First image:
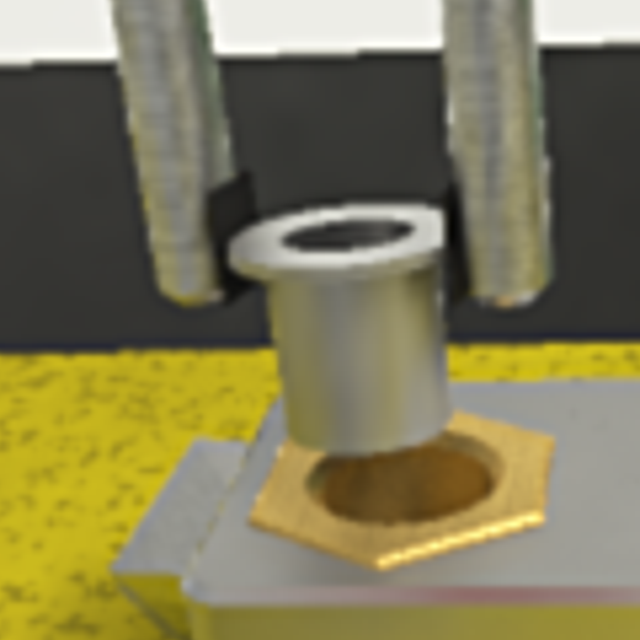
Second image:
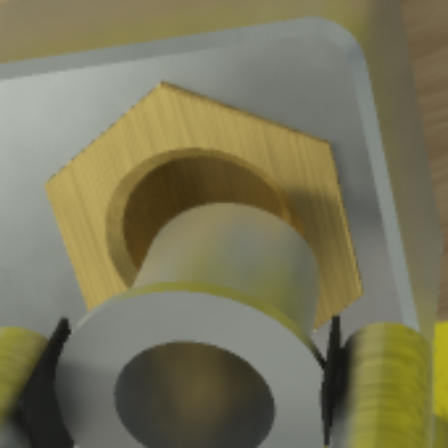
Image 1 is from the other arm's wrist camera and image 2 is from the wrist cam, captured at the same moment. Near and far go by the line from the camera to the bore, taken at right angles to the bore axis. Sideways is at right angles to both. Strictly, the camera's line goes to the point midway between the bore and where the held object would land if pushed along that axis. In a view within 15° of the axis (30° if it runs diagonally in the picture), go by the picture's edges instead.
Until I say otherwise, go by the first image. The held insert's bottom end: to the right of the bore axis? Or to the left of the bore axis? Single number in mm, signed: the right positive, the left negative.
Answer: -4.3
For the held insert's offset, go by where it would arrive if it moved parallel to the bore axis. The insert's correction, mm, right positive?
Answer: 4.3 mm
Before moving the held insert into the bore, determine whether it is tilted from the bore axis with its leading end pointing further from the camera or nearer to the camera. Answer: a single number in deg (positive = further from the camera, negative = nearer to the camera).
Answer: -6
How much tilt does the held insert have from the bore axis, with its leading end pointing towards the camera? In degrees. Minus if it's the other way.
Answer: 6
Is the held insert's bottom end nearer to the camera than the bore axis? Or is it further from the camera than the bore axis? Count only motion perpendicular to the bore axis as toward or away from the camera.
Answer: further
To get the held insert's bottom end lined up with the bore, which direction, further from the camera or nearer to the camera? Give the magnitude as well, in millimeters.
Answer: 3.9 mm nearer
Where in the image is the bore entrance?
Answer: (405, 474)
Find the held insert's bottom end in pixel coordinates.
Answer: (370, 423)
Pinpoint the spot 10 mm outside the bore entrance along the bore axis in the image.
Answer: (399, 412)
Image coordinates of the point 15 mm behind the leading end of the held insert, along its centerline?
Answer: (358, 323)
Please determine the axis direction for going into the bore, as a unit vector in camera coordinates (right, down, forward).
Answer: [0.05, 0.85, 0.53]
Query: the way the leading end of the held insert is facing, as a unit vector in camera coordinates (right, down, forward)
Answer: [0.06, 0.89, 0.44]
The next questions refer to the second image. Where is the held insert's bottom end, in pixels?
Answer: (234, 278)
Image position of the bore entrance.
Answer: (205, 242)
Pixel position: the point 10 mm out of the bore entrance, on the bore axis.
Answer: (188, 274)
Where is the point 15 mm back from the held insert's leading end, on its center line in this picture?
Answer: (214, 341)
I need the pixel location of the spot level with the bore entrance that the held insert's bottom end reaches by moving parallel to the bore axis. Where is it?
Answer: (244, 256)
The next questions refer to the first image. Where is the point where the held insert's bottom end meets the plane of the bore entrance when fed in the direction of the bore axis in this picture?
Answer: (375, 465)
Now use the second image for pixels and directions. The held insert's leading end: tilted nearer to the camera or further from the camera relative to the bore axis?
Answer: nearer
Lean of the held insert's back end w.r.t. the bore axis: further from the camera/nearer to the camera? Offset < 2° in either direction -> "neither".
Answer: further
